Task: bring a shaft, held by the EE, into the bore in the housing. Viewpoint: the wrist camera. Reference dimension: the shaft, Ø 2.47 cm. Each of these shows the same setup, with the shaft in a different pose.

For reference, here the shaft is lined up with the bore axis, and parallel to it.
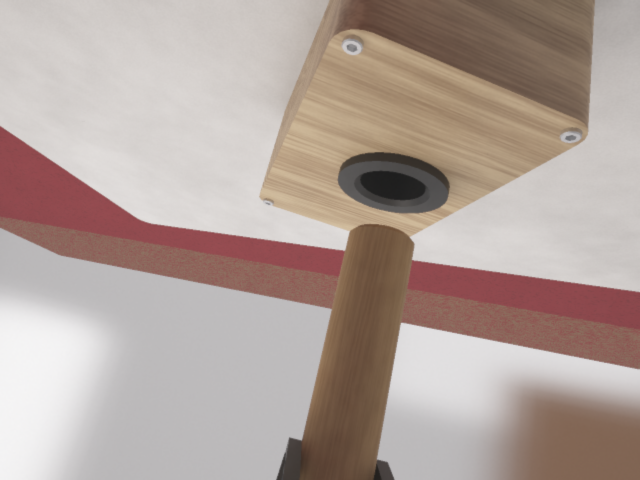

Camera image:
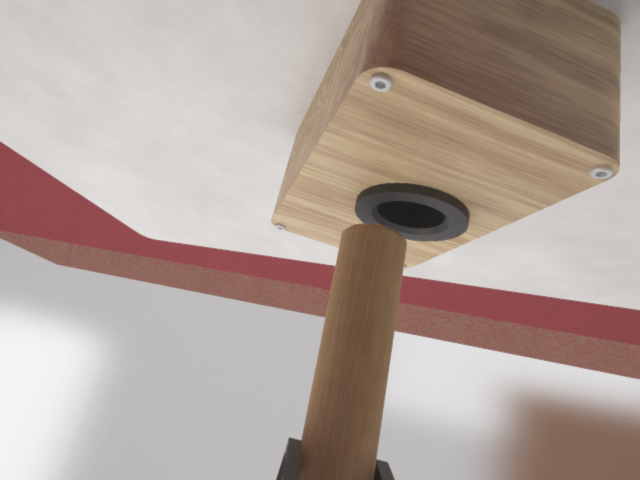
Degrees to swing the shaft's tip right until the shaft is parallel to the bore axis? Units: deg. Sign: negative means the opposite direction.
1.9

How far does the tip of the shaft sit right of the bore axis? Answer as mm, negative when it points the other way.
-11.7

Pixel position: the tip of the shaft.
(374, 234)

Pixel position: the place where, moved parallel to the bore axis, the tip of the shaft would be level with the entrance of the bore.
(379, 213)

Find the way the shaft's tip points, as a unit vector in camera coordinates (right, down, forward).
[0.20, -0.92, 0.33]

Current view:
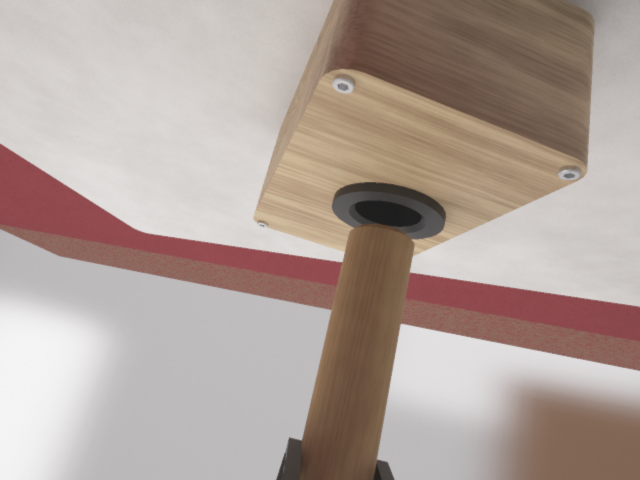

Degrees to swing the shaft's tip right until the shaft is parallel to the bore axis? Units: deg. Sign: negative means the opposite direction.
0.0

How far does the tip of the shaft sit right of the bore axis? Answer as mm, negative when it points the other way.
-0.3

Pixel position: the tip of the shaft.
(382, 235)

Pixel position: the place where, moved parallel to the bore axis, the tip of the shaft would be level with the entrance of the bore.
(385, 217)

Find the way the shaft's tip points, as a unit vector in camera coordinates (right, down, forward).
[0.23, -0.92, 0.32]

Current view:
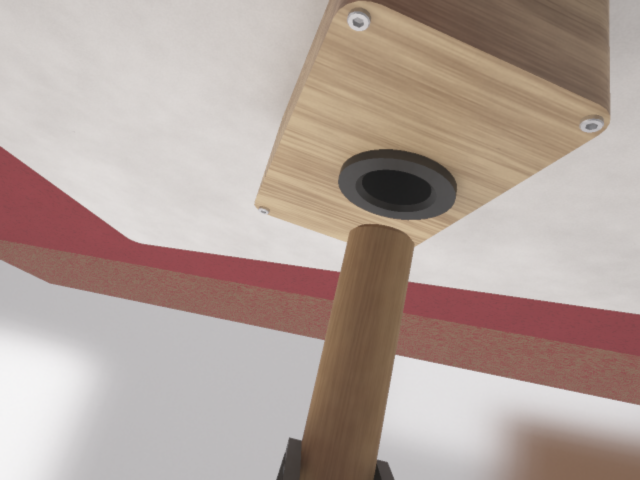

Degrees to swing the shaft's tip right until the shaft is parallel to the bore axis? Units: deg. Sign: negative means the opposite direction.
0.0

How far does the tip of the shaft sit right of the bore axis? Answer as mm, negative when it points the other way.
-1.5

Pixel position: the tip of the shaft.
(382, 235)

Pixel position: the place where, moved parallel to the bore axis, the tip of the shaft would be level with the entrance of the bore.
(388, 204)

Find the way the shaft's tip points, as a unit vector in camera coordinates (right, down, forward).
[0.23, -0.92, 0.32]

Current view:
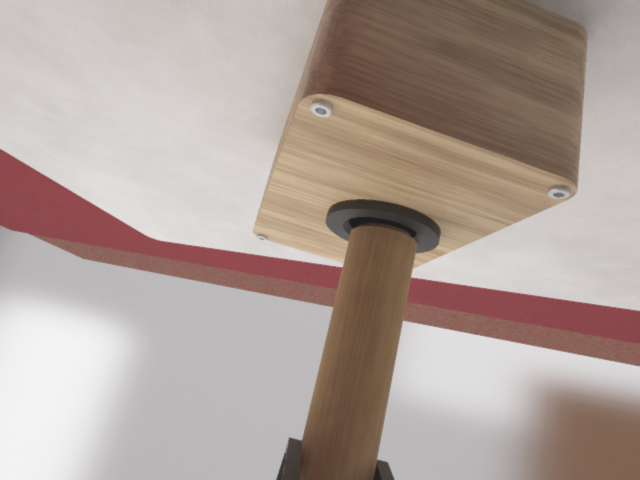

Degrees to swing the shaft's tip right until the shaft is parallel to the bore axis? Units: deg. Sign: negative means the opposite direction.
-0.3

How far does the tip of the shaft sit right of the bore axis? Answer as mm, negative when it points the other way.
1.4

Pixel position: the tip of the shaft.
(384, 234)

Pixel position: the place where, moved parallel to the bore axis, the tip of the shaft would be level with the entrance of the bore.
(385, 232)

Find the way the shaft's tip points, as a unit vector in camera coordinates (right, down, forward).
[0.24, -0.93, 0.29]

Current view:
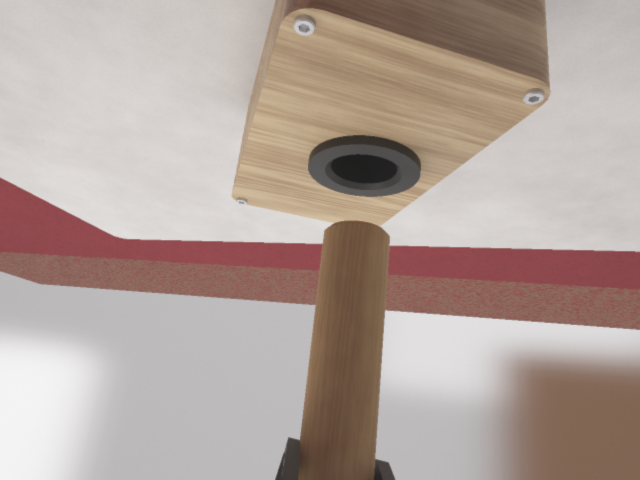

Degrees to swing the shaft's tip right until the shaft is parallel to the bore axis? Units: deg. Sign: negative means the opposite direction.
0.0

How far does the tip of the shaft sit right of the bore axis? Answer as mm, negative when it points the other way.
-0.3

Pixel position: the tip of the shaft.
(357, 230)

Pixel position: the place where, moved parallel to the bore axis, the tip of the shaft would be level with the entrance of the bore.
(362, 177)

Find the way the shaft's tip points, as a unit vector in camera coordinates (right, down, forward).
[0.11, -0.94, 0.32]

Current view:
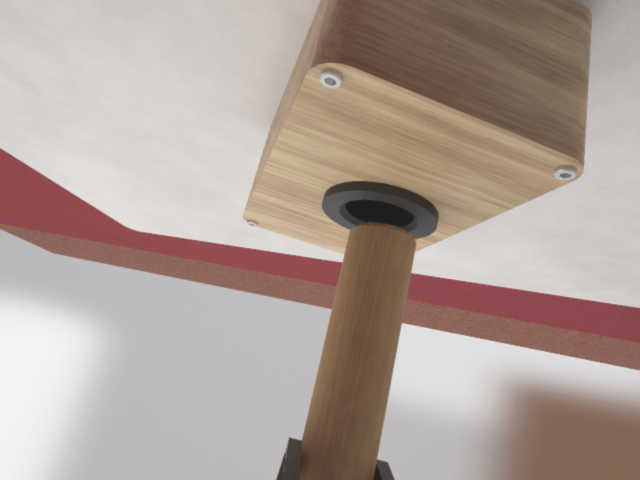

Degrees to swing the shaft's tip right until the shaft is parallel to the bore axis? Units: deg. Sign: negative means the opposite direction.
-0.2

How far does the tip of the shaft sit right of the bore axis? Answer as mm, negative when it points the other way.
3.1

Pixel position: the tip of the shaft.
(383, 232)

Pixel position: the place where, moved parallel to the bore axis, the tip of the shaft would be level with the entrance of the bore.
(386, 220)

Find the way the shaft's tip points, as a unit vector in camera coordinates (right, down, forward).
[0.23, -0.93, 0.28]

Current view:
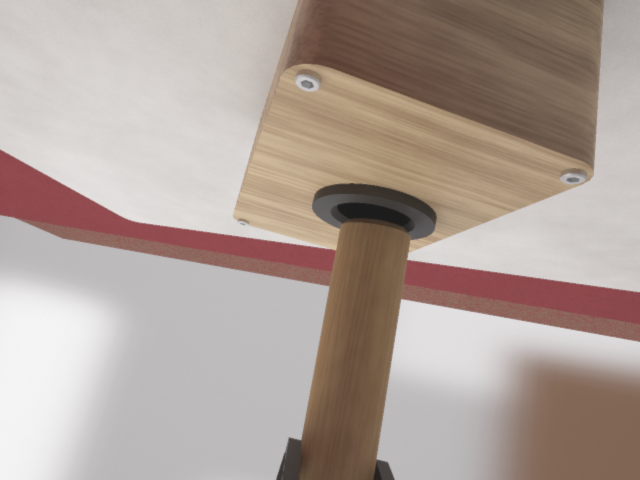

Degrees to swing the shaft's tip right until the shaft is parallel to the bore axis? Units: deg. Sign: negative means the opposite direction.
1.4

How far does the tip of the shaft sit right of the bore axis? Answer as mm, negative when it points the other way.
1.9

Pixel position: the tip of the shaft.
(376, 226)

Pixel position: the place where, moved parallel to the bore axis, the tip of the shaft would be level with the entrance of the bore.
(376, 222)

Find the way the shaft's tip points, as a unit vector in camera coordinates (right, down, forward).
[0.19, -0.97, 0.18]
